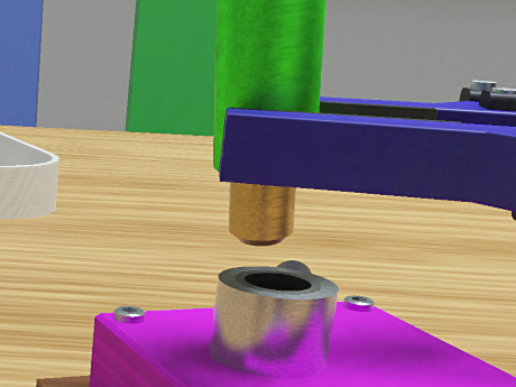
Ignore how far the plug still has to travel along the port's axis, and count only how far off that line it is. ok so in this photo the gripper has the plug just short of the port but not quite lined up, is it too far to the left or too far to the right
too far to the left
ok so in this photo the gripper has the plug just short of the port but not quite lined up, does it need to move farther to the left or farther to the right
farther to the right
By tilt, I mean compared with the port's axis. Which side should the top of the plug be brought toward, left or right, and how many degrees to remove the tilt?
Right, 5°
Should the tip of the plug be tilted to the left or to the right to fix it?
The tip should be tilted to the left.
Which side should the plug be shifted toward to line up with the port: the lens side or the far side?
the far side
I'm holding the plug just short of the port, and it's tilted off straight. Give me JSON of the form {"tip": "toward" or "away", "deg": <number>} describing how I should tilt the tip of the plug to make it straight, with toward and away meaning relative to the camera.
{"tip": "toward", "deg": 9}
